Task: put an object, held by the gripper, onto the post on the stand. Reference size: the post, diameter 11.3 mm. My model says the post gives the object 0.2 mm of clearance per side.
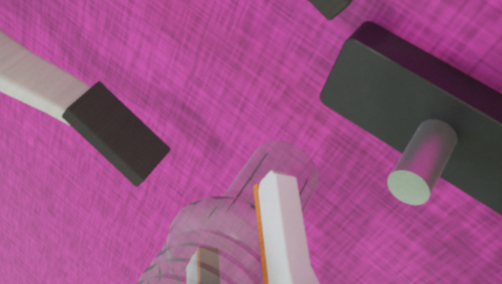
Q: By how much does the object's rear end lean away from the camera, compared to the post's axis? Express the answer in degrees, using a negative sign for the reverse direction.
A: -11

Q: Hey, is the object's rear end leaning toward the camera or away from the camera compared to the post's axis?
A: toward

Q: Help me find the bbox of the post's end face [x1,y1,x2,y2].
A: [387, 170, 429, 204]

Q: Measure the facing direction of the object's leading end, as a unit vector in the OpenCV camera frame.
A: [0.41, -0.41, 0.81]

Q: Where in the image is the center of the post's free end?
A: (408, 187)

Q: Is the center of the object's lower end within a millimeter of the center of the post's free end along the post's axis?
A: no

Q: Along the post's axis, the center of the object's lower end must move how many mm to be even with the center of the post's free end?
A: 27 mm

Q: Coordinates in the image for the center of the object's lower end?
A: (284, 170)

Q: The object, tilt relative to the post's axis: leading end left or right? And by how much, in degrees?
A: 7° left

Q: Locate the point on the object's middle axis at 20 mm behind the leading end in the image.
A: (252, 223)

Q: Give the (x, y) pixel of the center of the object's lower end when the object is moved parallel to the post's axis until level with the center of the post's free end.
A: (333, 110)

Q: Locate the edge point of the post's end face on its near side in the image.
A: (418, 175)

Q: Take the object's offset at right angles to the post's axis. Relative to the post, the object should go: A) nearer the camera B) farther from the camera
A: B

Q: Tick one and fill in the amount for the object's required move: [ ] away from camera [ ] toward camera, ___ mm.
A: Away from camera, 8 mm
